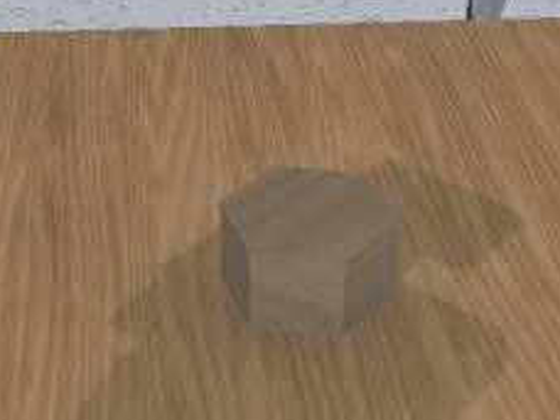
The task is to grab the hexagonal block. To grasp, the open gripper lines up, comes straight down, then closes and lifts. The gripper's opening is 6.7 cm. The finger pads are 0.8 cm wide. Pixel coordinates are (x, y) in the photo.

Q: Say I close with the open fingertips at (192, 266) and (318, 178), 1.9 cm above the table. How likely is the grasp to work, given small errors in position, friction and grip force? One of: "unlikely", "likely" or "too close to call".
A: too close to call
